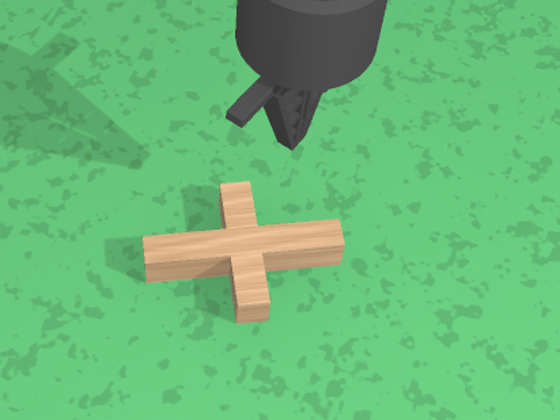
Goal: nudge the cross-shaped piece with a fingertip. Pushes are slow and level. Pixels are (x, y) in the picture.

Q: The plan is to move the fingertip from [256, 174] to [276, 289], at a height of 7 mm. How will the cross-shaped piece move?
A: It slides, and turns clockwise by about 25° (seen from above).
